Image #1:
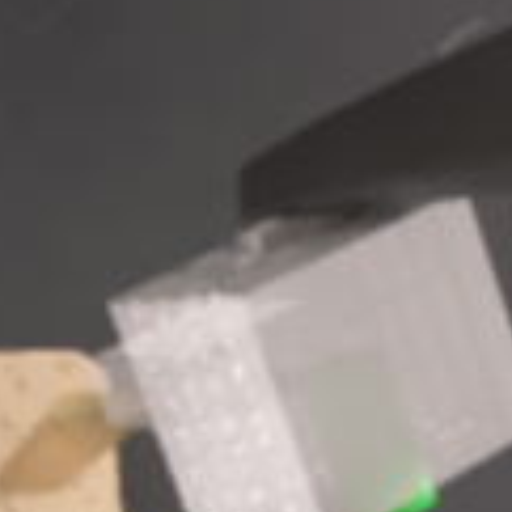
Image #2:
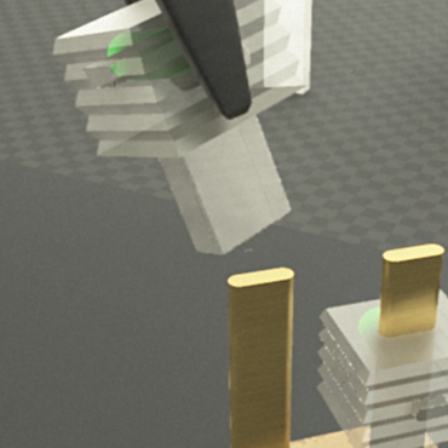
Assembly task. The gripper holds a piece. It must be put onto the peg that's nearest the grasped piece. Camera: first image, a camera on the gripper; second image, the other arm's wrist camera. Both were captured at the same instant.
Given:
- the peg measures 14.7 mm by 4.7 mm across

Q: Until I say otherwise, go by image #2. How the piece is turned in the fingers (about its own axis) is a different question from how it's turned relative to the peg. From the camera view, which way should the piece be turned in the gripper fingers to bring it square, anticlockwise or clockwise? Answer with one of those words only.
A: clockwise

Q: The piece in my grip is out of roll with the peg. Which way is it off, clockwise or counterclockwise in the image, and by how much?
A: Counterclockwise, by 23.4°.

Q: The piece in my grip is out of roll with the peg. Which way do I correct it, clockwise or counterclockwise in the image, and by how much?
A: Clockwise, by 23.4°.

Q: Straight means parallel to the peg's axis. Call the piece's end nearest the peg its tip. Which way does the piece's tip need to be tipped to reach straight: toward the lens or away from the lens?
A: Away from the lens, by 8.1°.

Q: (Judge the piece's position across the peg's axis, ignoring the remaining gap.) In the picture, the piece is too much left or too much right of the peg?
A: Too much left

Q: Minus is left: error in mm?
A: -3.5 mm

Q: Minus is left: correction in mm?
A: 3.5 mm

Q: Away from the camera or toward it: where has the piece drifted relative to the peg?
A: Toward it

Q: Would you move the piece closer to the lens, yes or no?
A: No

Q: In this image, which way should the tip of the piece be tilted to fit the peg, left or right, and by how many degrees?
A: Left, 19.8 degrees

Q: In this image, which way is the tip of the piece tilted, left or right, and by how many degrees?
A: Right, 19.8 degrees

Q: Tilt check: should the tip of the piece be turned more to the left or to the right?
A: left
